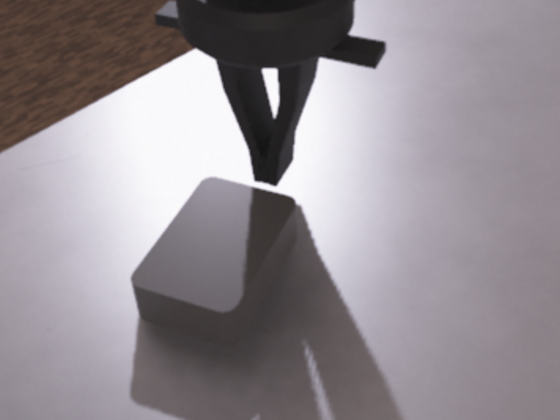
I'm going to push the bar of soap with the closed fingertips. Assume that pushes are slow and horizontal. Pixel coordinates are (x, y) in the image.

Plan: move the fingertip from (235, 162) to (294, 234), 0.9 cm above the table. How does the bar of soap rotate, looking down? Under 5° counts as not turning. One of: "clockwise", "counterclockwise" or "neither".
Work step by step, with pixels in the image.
In the image, it goes mostly down.
The center of mass is at (219, 256).
The push's line passes right of the center of mass.
Pushing down, right of the center of mass, turns it clockwise.
Answer: clockwise
